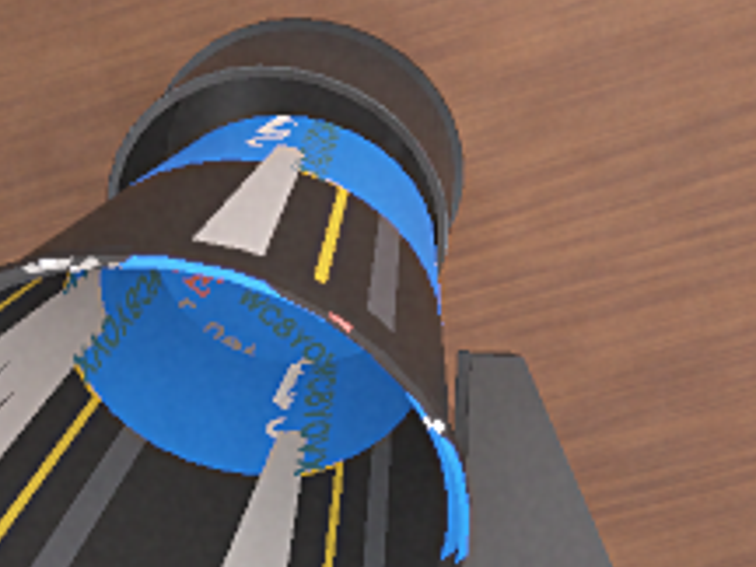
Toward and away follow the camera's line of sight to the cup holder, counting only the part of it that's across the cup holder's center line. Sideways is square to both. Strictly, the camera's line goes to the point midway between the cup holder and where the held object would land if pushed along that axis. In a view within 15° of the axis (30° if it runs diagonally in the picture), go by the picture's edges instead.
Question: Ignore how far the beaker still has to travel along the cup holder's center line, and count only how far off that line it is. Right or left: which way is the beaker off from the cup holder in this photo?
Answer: It's off to the right.
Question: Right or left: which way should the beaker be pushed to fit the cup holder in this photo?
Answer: It should be pushed to the left.
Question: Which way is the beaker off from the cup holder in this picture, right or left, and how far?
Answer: Right, 4 mm
